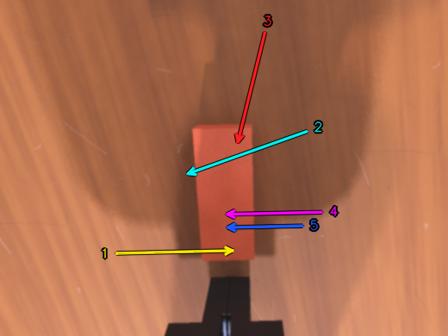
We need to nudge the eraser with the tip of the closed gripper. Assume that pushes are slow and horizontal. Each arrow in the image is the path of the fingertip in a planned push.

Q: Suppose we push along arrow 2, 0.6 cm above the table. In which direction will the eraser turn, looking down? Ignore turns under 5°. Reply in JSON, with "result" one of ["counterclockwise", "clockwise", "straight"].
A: {"result": "counterclockwise"}
